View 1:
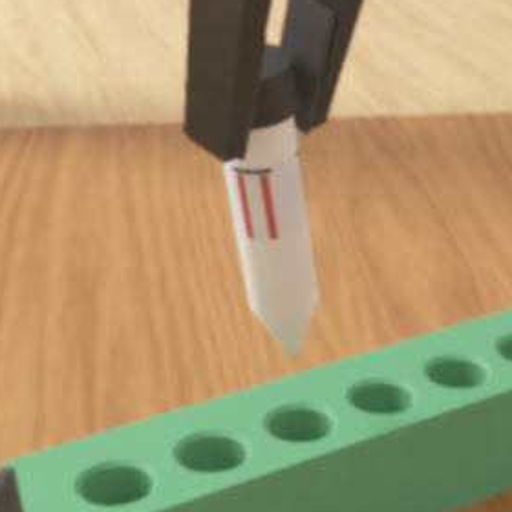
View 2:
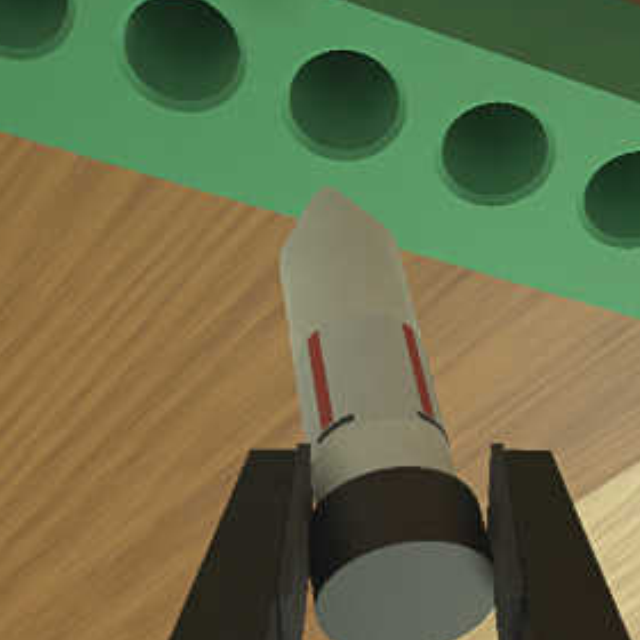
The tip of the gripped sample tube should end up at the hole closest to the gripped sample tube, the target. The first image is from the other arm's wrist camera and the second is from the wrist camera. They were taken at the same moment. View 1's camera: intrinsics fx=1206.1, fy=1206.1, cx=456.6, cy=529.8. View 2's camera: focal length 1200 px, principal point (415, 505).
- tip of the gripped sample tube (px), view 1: (292, 349)
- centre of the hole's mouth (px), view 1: (300, 422)
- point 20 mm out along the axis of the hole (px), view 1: (297, 346)
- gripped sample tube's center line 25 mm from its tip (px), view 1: (276, 253)
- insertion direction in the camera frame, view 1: [-0.05, 0.80, 0.60]
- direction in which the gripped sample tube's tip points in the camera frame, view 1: [0.04, 0.71, 0.70]
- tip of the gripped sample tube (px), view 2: (326, 198)
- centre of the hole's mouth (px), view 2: (343, 105)
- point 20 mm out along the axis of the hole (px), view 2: (339, 190)
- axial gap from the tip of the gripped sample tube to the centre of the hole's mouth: 17.2 mm
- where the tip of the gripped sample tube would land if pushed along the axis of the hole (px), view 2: (331, 127)
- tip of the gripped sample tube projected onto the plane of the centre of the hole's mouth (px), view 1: (294, 414)

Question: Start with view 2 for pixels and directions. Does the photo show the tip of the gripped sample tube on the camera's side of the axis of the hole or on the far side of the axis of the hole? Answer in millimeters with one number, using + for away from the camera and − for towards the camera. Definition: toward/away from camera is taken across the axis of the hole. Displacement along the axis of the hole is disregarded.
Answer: +3.4

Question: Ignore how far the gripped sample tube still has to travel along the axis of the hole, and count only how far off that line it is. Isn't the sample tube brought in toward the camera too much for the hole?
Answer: No

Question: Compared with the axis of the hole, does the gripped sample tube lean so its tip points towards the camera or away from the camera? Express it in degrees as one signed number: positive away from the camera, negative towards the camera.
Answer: +1

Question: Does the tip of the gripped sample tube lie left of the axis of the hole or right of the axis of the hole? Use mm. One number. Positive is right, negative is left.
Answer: -1.6

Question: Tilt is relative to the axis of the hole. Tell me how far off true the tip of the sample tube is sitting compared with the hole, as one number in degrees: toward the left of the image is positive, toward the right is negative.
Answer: 9°

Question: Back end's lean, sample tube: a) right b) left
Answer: a

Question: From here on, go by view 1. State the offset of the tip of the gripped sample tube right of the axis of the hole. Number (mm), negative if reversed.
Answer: -1.2
